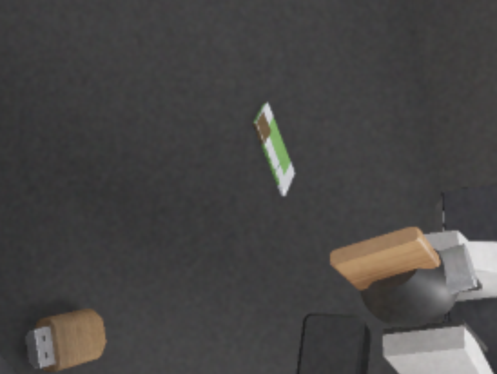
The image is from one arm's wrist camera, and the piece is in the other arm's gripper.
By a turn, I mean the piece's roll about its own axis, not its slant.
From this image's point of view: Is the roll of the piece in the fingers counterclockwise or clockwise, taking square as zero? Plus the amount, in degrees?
Counterclockwise, 10 degrees
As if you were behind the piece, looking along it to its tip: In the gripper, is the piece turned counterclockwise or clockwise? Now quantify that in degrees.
Clockwise, 10 degrees
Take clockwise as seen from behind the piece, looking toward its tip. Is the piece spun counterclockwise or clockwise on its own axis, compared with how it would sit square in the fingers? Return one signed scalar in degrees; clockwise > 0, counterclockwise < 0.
+10
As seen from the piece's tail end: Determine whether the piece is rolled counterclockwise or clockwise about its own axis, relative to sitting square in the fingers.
Clockwise
